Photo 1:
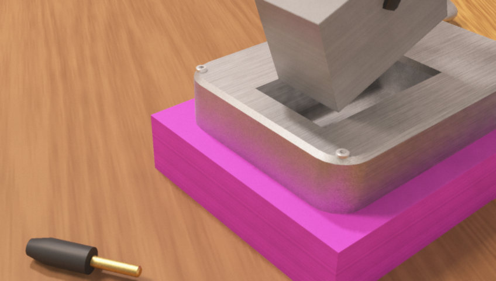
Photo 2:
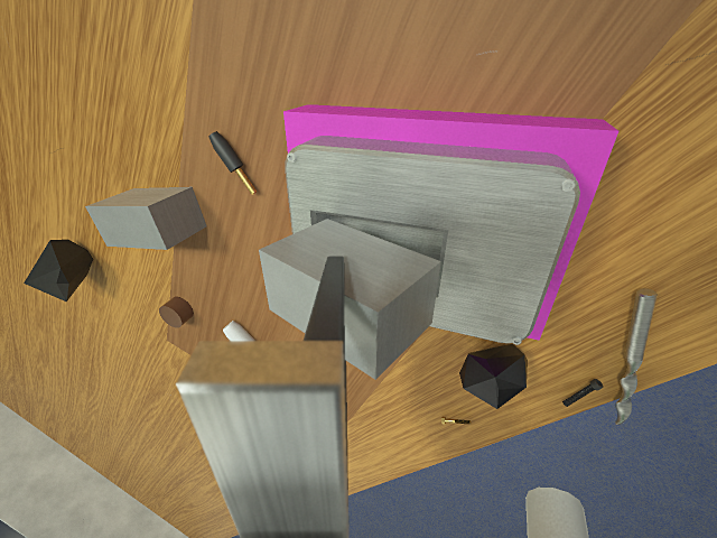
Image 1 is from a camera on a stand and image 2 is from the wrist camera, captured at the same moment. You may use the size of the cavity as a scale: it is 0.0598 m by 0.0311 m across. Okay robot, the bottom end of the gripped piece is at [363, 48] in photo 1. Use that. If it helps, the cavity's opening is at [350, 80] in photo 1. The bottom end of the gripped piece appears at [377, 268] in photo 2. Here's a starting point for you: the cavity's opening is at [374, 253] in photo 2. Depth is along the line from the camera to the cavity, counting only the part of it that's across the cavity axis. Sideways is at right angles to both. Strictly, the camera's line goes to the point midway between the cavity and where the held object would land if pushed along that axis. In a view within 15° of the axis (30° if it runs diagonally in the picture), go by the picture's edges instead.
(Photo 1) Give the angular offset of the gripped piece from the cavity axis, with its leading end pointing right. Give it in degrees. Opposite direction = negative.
12.6

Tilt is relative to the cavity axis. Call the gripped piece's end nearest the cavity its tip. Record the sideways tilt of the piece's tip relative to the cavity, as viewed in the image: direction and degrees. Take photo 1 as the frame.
Right, 12.6°

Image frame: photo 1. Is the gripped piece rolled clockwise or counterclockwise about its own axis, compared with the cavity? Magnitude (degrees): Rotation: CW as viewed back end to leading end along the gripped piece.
0.0°

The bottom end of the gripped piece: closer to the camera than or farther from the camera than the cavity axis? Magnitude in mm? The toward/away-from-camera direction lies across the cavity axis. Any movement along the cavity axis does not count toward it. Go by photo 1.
3.9 mm farther

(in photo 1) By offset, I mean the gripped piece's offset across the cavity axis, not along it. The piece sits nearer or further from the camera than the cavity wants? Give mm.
Further, 3.9 mm.

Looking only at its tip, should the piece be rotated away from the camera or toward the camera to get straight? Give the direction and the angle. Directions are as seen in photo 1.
Toward the camera, 16.3°
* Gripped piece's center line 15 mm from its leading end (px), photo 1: [357, 15]
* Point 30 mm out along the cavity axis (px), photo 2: [351, 289]
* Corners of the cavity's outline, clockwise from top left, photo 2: [314, 214], [443, 233], [434, 293], [318, 270]
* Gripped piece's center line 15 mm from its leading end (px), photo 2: [354, 283]
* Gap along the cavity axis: 11.4 mm
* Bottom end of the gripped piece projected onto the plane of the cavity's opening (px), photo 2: [384, 255]
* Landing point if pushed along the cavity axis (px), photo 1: [359, 76]

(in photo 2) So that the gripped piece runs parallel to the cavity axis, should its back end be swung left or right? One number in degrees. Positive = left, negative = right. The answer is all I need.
-18.3

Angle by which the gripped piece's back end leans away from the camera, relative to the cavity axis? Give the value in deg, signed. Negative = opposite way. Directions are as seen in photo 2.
9.4
